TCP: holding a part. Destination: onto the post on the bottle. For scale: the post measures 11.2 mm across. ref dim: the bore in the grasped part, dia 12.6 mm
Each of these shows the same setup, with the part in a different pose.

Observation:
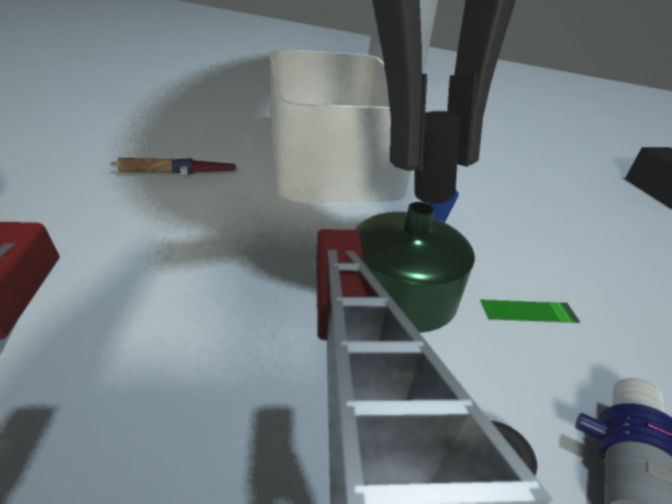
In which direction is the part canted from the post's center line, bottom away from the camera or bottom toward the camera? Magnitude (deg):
Away, 8°
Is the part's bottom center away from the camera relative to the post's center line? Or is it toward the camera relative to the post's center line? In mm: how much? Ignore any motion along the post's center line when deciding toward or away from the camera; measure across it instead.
Away, 3 mm
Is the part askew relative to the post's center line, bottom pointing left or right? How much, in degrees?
Right, 11°
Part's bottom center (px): (434, 192)

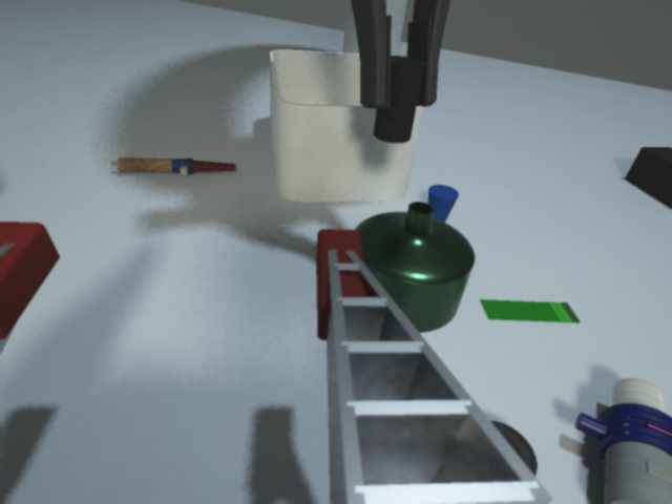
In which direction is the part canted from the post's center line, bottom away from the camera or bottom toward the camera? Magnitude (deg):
0°
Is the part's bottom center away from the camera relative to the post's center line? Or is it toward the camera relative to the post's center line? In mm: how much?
Away, 25 mm
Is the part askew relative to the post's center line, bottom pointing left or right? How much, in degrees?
Right, 1°
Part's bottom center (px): (391, 136)

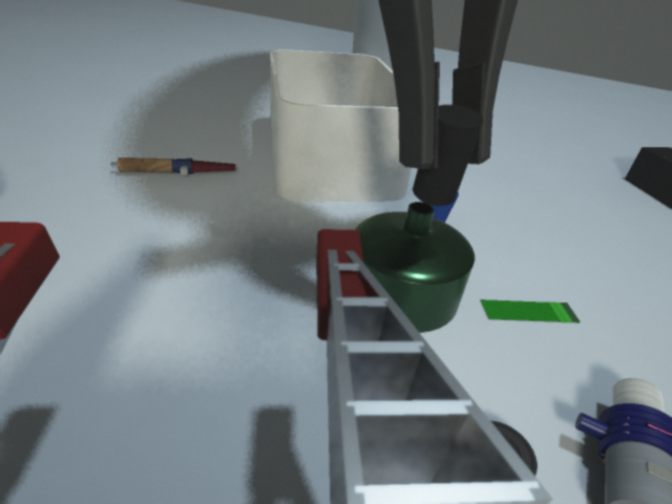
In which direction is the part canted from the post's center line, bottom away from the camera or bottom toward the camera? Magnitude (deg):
Away, 7°
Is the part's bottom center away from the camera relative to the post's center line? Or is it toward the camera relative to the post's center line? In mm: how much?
Toward, 10 mm
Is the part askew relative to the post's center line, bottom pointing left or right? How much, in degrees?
Left, 3°
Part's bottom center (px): (433, 193)

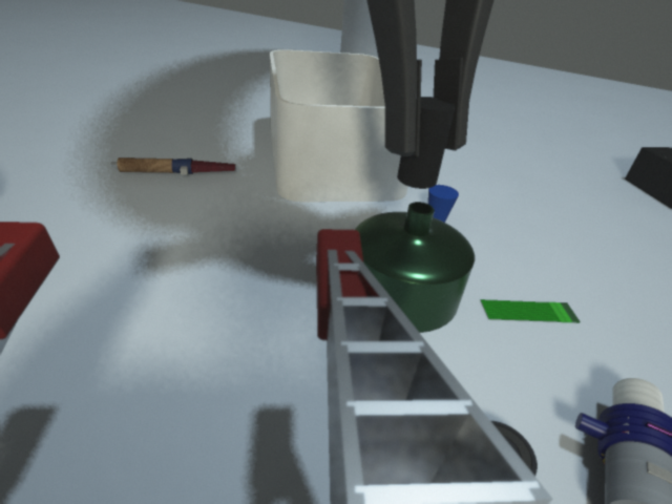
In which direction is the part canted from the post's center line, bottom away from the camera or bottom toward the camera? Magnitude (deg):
Away, 1°
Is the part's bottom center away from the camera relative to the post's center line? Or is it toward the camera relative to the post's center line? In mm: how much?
Away, 5 mm
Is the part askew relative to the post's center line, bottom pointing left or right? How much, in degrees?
Right, 1°
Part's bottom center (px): (416, 179)

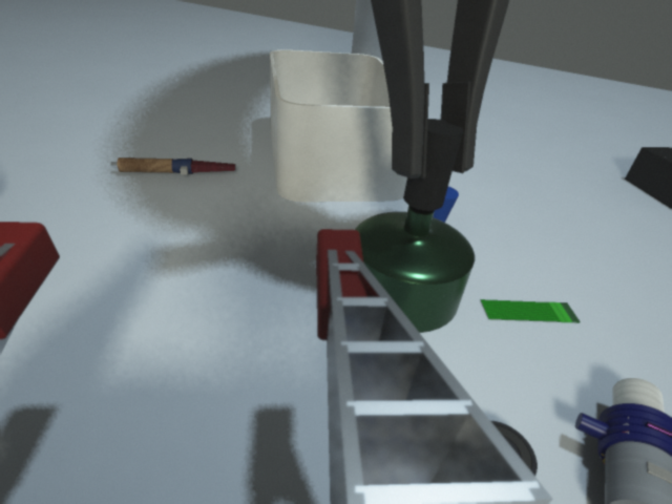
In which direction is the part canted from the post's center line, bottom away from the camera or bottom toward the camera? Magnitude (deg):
0°
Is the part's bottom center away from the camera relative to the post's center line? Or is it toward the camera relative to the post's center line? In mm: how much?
0 mm
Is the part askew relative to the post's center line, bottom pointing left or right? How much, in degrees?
0°
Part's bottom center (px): (423, 200)

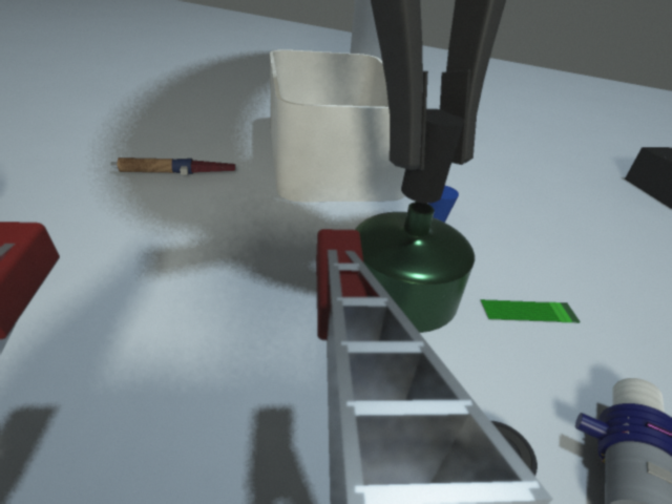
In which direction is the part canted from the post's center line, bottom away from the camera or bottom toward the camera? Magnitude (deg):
Away, 2°
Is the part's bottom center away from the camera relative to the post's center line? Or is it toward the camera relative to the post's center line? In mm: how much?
Toward, 2 mm
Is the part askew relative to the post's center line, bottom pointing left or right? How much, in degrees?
Left, 1°
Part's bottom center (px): (421, 192)

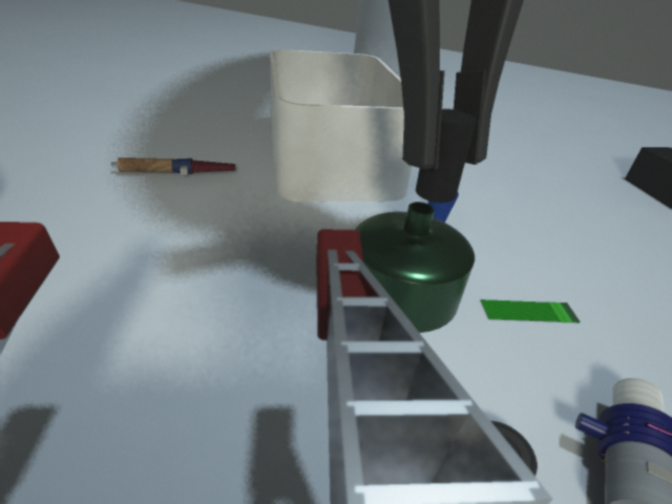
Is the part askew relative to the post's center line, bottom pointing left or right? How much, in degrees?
Right, 1°
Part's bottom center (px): (435, 193)

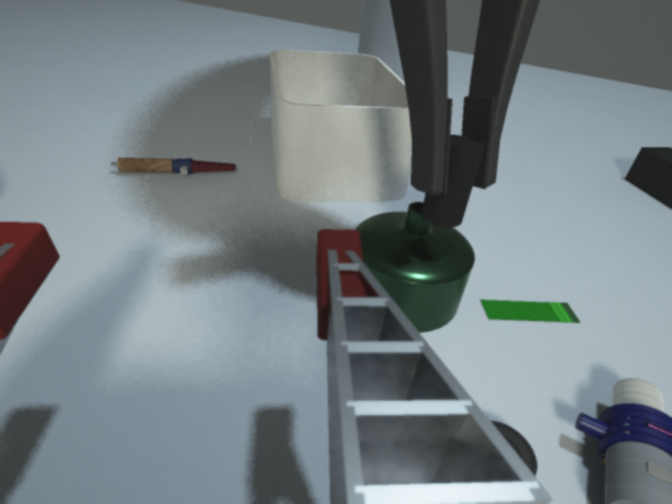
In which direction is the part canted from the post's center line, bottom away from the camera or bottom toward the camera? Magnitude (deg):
Toward, 6°
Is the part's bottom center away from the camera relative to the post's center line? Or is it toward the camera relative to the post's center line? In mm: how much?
Toward, 7 mm
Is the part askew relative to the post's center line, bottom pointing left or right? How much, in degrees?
0°
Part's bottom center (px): (441, 218)
